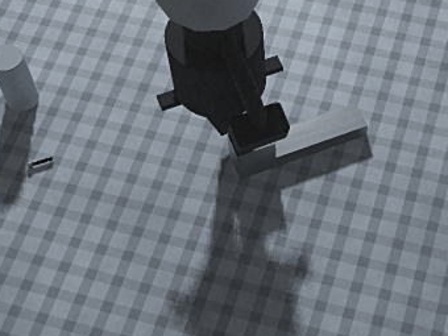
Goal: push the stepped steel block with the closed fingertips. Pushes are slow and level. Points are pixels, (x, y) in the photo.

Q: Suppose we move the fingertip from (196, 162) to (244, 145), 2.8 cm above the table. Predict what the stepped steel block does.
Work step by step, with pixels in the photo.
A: In the photo, it goes mostly right.
The center of mass is at (284, 141). Projected to the push's height, it's at (284, 131).
The push's line passes through the center of mass.
Pushing right, through the center of mass, slides it with almost no turn.
Answer: It slides along with almost no turn.
